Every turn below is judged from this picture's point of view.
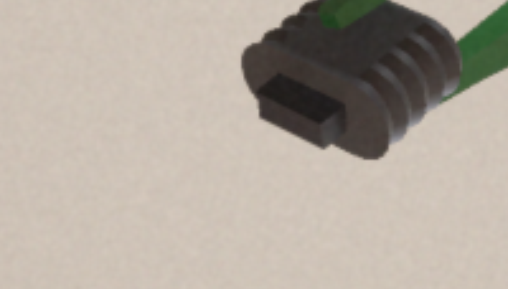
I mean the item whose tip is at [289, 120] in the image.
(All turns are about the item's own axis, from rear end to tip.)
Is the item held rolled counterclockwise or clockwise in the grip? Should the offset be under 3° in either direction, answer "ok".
Clockwise
